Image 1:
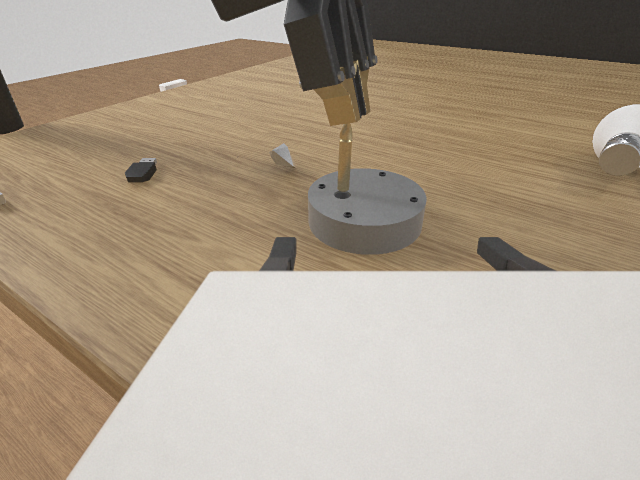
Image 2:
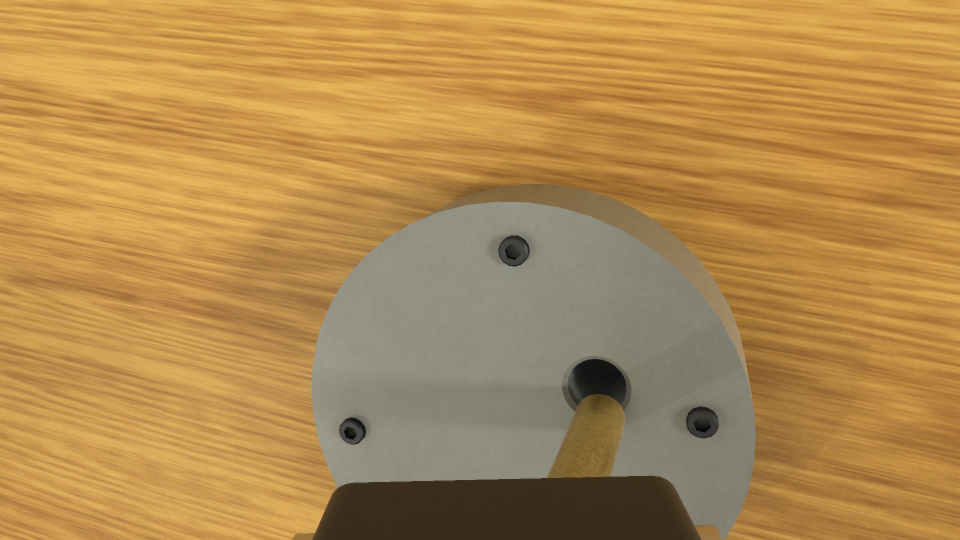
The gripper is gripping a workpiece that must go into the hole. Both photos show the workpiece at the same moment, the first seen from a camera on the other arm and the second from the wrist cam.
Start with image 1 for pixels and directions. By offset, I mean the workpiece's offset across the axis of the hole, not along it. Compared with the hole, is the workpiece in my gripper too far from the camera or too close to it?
It's too far from the camera.
